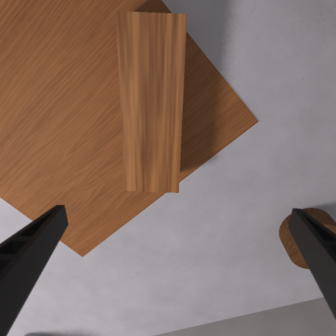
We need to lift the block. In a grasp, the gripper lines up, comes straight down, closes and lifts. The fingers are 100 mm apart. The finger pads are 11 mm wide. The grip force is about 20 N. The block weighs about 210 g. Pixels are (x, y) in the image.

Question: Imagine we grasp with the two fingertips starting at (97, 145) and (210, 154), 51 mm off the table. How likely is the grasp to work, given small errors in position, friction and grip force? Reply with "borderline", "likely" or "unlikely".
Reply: unlikely
